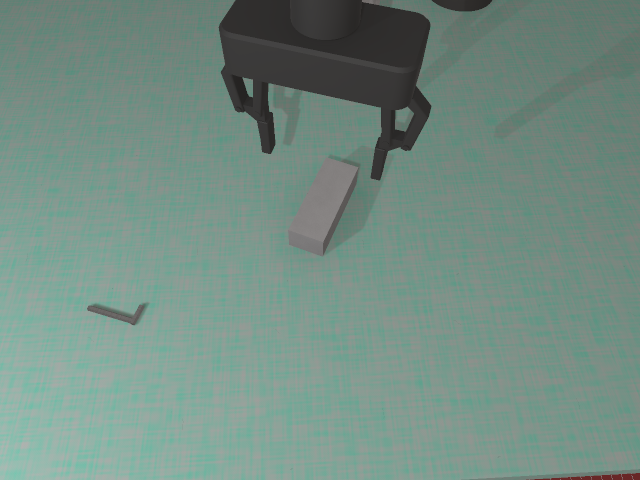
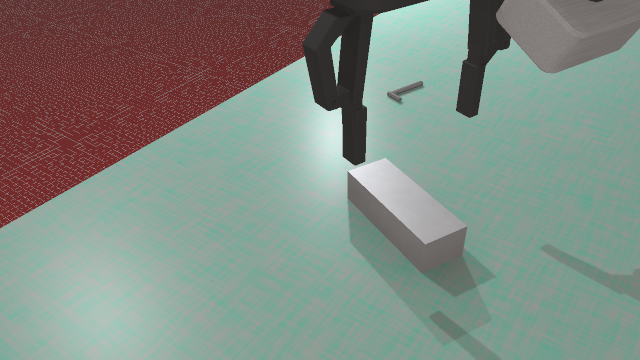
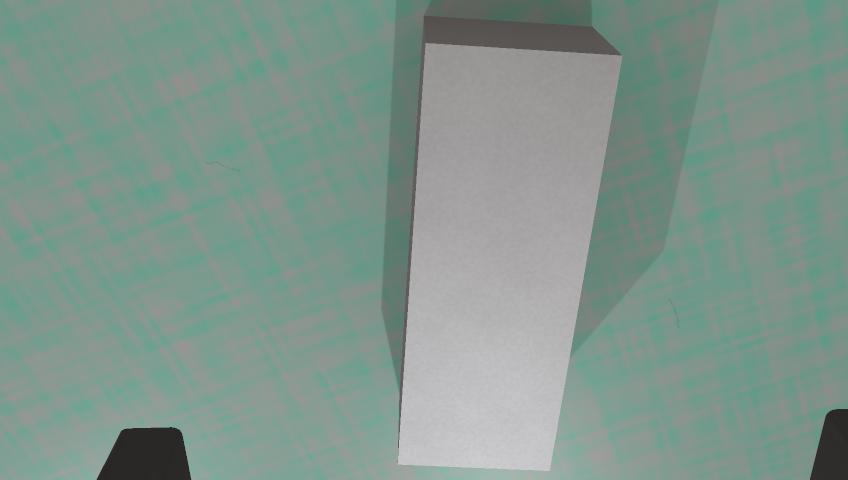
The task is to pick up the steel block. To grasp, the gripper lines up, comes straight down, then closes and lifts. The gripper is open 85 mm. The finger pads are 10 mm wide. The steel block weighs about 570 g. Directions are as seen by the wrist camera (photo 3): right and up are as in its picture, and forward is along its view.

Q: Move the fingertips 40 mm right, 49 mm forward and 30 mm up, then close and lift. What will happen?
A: A finger hits the steel block on the way in.

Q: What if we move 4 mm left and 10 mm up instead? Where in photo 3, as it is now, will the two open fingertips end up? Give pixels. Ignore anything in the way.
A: [163, 389] and [790, 372]

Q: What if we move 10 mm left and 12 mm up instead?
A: [113, 377] and [740, 360]
